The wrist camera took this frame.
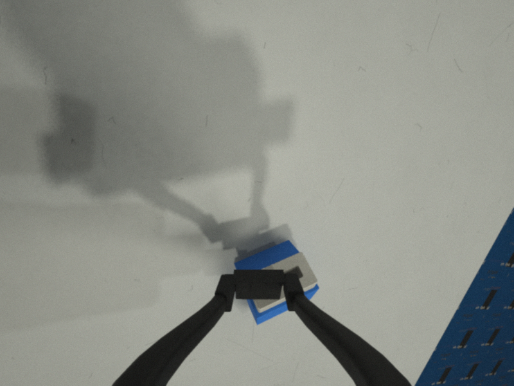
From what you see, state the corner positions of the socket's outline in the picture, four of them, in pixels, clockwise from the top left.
[259, 282], [297, 264], [303, 276], [264, 294]
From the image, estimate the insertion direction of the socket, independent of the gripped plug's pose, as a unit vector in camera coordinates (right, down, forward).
[0.00, 0.52, 0.86]
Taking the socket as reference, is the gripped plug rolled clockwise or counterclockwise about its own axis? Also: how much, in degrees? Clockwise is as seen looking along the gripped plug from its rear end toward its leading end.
23° clockwise
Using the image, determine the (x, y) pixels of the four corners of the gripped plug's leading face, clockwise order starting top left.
[236, 288], [279, 288], [280, 299], [235, 299]
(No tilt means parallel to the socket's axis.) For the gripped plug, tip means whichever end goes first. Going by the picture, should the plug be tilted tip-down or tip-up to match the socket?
tip-up
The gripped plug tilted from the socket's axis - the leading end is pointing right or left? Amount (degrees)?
2° left
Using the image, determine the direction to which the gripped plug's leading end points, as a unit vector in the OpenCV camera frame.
[-0.03, 0.73, 0.68]
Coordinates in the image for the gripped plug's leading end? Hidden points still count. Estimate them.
[257, 293]
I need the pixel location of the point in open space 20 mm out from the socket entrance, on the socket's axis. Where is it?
[284, 269]
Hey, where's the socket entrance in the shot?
[281, 279]
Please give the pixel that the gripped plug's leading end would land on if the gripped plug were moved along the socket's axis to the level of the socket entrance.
[257, 294]
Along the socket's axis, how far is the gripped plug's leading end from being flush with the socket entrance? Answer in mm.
Unclear from nearly end-on: roughly 0 to 7 mm. A look from the side would help.
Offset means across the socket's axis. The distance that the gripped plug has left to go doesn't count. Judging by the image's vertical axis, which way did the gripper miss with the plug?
Down
